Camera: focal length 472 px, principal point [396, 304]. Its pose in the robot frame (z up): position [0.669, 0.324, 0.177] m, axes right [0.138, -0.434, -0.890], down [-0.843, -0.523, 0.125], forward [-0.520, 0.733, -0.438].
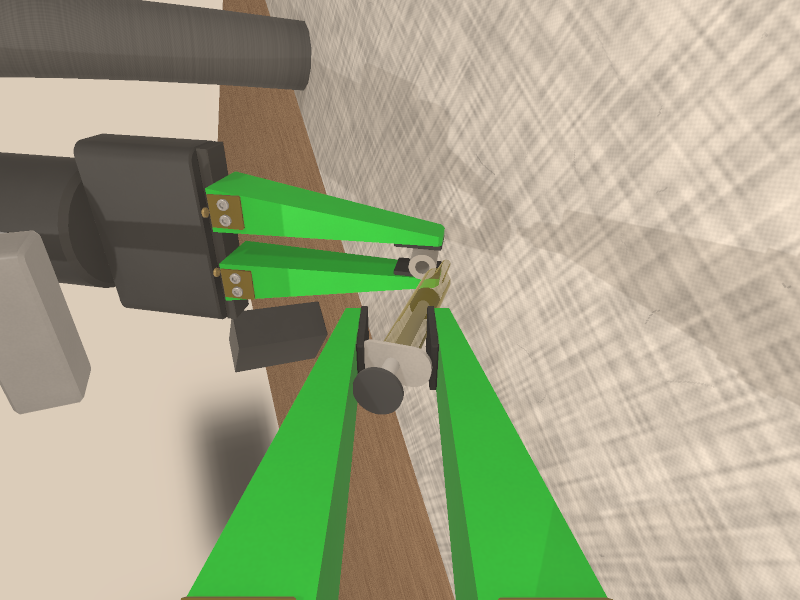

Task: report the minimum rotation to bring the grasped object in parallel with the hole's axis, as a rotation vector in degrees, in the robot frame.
[8, -3, -4]
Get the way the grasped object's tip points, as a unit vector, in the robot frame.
[-0.09, 0.74, -0.67]
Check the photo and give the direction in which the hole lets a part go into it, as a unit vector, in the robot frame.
[0.00, 0.83, -0.56]
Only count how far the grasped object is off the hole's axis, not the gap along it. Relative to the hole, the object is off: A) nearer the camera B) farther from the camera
A
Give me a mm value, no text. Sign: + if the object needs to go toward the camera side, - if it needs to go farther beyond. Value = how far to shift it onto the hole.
-5.1
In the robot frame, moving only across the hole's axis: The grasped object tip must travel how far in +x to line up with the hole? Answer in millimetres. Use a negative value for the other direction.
-5.4
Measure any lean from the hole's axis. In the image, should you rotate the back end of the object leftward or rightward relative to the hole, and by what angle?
Rightward, 8°
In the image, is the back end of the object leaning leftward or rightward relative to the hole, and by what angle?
Leftward, 8°
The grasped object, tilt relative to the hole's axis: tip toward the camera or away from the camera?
away
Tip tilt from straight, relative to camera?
5° away from the camera.
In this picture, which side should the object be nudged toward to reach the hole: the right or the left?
It should be nudged toward the left.
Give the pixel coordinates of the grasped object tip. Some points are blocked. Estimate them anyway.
[446, 263]
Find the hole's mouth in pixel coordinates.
[422, 267]
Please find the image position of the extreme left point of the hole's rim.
[415, 266]
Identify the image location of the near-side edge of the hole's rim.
[423, 260]
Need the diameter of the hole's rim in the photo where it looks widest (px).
14 px
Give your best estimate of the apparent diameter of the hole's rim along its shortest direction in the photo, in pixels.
13 px
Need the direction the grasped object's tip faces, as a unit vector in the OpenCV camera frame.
[0.26, -0.40, 0.88]
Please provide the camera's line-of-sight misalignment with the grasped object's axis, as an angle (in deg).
21°
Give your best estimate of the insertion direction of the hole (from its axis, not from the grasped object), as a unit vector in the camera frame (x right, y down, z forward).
[0.14, -0.50, 0.85]
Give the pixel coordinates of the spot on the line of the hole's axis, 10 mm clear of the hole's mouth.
[420, 276]
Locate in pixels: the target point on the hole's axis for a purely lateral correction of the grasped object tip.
[421, 269]
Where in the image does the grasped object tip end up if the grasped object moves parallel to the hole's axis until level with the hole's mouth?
[446, 261]
